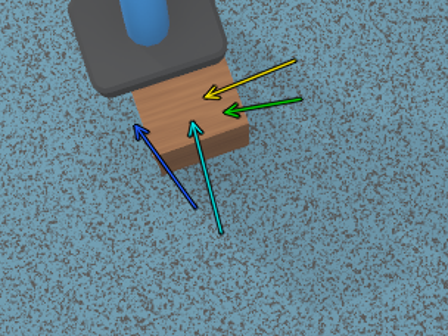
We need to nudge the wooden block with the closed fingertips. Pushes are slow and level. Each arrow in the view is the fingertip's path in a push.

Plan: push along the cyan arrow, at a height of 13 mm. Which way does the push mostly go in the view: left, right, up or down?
up

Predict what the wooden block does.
It slides along with almost no turn.
